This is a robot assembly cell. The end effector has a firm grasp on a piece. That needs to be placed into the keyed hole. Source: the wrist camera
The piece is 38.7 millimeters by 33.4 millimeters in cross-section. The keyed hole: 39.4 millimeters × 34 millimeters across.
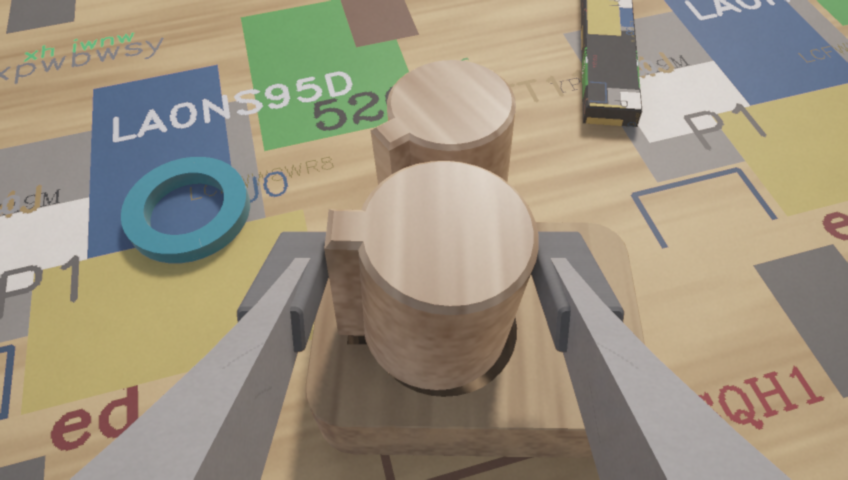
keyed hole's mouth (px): x=444, y=327
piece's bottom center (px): x=435, y=321
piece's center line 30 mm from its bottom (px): x=444, y=255
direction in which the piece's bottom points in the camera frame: [-0.05, 0.54, 0.84]
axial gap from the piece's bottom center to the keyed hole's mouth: 2 mm
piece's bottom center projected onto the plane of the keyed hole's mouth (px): x=435, y=324
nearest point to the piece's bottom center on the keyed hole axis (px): x=444, y=323

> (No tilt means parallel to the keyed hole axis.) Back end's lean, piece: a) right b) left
a

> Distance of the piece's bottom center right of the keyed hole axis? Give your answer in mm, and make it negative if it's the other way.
-2

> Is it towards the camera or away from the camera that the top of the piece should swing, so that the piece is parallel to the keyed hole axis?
away

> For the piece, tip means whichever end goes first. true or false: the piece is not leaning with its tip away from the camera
false

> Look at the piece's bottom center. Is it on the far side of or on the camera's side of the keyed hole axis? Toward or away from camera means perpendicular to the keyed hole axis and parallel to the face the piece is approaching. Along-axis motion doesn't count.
far side

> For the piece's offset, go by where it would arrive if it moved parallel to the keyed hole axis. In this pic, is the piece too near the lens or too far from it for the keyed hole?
Too far

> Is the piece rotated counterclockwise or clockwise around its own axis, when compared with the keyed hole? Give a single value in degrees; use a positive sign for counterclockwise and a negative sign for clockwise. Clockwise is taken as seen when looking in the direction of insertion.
1
